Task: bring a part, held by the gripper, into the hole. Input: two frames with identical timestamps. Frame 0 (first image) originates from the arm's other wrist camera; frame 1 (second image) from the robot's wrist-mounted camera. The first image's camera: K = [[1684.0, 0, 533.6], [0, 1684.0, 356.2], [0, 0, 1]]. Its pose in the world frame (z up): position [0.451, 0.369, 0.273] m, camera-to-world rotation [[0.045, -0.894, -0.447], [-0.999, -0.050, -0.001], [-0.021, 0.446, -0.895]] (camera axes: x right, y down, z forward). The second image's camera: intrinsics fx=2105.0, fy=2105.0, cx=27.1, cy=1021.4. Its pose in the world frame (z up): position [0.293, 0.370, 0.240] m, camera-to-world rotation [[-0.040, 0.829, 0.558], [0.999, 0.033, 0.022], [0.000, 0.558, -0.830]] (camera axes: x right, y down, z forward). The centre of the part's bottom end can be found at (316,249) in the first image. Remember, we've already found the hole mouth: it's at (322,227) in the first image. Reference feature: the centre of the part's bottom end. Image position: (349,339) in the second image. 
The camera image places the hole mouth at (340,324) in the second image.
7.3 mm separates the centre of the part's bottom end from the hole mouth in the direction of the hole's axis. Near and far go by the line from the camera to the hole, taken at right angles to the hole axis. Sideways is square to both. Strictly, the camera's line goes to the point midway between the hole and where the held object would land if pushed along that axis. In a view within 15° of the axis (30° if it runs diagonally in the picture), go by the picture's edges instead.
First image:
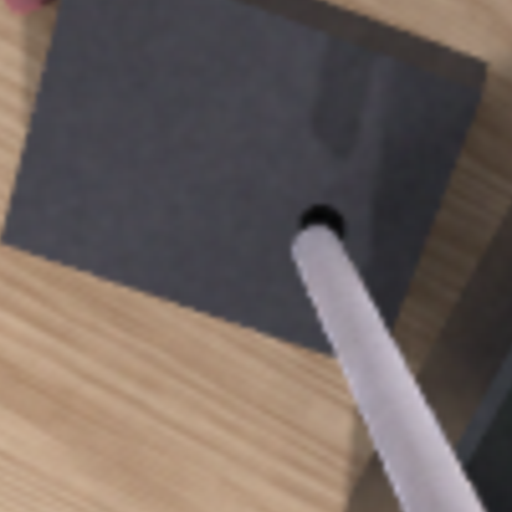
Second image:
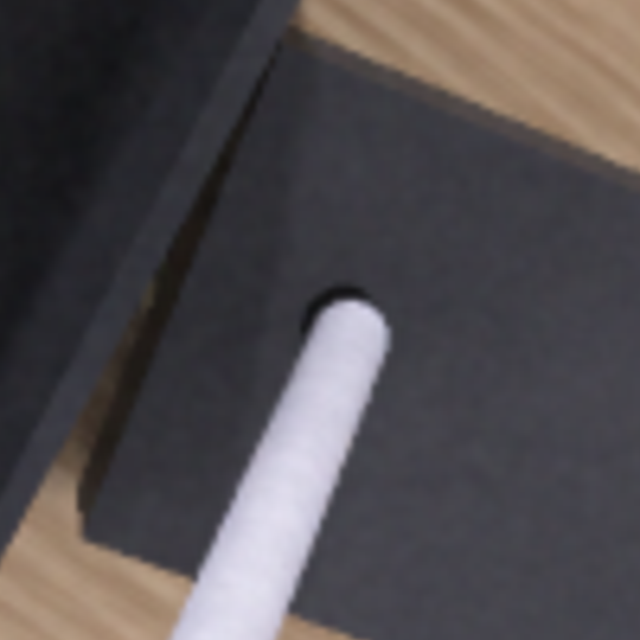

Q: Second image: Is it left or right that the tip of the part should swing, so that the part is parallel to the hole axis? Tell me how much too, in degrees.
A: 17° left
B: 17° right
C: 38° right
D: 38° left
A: A
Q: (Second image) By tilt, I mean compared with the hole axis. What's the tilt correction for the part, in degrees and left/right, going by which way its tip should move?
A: 17° left
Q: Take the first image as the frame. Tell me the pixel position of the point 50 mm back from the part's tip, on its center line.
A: (371,362)
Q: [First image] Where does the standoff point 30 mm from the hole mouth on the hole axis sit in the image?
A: (293,308)
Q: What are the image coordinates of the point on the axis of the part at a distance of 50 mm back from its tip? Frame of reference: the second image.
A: (246,584)
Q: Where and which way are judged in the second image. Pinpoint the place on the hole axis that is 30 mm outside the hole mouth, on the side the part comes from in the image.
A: (383,422)
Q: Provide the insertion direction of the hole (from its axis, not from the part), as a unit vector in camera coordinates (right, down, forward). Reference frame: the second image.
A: [0.00, -0.56, 0.83]
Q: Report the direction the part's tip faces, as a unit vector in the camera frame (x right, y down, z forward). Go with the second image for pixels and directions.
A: [0.27, -0.62, 0.74]
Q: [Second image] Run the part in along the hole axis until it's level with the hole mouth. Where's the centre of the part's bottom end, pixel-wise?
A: (340,317)
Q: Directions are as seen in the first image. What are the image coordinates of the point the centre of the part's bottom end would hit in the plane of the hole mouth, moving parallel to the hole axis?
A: (323,231)
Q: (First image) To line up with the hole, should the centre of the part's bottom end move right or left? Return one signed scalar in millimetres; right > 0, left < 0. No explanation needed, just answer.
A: -0.3
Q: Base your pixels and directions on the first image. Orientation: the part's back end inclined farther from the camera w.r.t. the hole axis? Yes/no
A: no
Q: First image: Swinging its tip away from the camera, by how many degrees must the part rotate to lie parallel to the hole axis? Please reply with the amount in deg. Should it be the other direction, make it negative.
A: -11
